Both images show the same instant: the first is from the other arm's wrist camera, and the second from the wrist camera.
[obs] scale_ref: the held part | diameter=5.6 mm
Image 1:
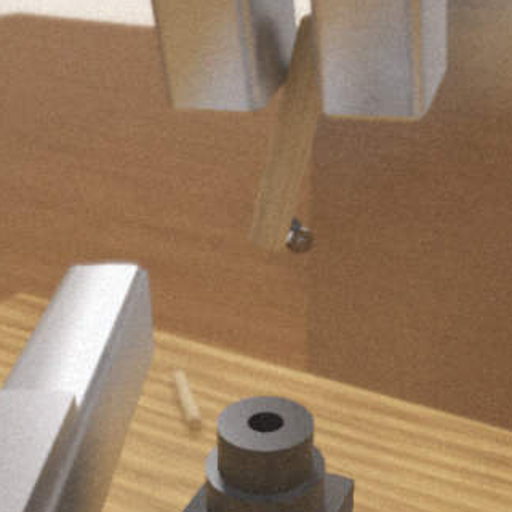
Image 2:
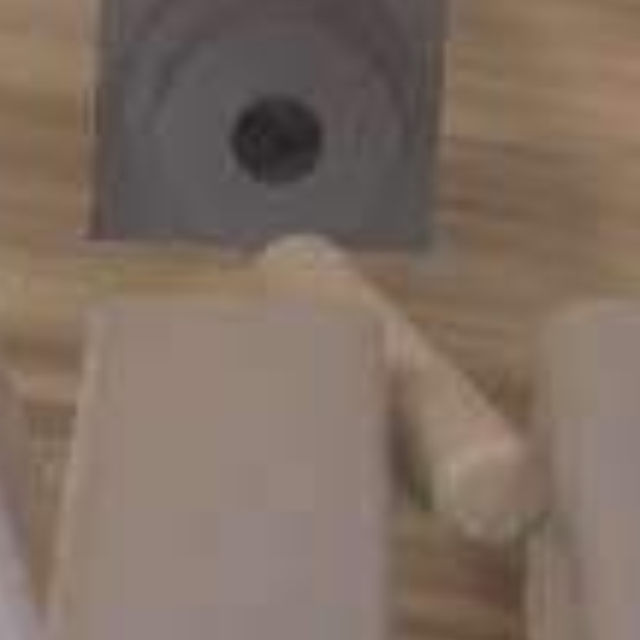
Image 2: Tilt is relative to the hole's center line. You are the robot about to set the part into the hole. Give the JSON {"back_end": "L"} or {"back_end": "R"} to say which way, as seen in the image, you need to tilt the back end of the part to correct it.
{"back_end": "L"}
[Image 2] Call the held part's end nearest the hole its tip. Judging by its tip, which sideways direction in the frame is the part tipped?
Left
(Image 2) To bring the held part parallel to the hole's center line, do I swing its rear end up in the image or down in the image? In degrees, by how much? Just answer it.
0 degrees
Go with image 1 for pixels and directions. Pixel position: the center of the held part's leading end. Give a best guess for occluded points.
(266, 245)
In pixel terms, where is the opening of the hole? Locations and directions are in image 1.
(265, 422)
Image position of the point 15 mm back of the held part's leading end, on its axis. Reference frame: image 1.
(288, 152)
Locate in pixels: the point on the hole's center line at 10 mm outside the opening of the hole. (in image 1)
(266, 367)
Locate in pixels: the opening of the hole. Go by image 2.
(277, 140)
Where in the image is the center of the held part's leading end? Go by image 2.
(295, 279)
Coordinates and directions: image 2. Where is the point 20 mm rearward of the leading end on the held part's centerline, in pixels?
(402, 395)
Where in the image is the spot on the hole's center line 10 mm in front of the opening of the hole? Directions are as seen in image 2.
(283, 181)
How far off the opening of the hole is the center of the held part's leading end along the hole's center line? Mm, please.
31 mm
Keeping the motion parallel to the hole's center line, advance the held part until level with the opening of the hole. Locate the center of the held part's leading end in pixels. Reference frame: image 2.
(276, 139)
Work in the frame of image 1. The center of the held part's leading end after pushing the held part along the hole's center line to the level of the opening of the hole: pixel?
(265, 421)
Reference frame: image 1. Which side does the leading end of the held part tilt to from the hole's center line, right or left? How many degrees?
12 degrees left
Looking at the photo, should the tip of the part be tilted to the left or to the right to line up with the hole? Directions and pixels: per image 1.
To the right.
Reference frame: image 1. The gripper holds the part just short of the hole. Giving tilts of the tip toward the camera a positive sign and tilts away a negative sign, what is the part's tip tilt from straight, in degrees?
-4°
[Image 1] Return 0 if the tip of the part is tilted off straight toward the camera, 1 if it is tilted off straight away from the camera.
1
